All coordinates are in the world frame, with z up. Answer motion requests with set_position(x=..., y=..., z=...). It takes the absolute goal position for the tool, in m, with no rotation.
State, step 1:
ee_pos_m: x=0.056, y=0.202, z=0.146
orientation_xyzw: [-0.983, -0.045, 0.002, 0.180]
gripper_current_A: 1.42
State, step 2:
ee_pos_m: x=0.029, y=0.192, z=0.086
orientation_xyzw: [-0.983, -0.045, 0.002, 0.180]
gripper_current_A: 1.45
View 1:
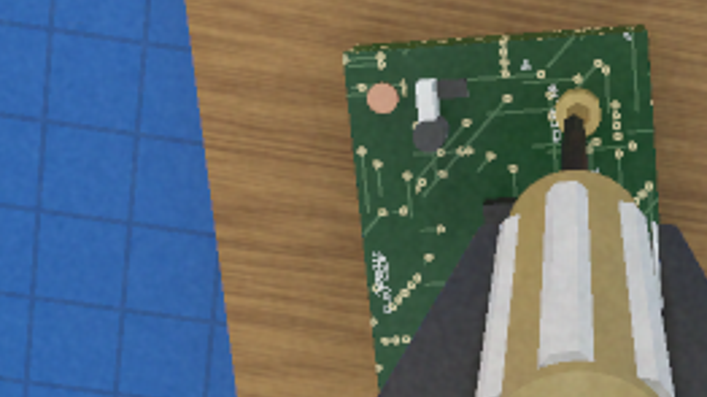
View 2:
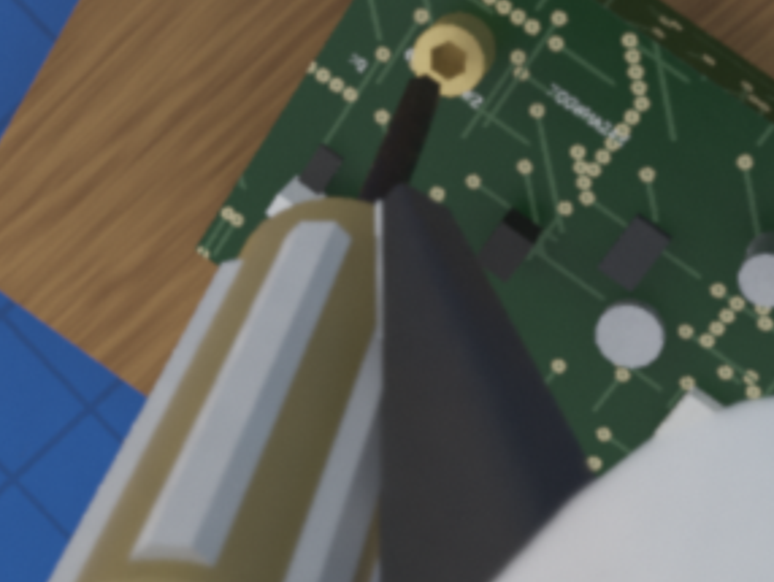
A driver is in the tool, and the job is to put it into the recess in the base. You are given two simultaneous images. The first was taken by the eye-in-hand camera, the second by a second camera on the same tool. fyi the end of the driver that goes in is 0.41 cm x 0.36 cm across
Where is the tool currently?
x=0.029, y=0.192, z=0.086
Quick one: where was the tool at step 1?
x=0.056, y=0.202, z=0.146
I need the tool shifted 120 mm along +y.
set_position(x=0.029, y=0.312, z=0.086)
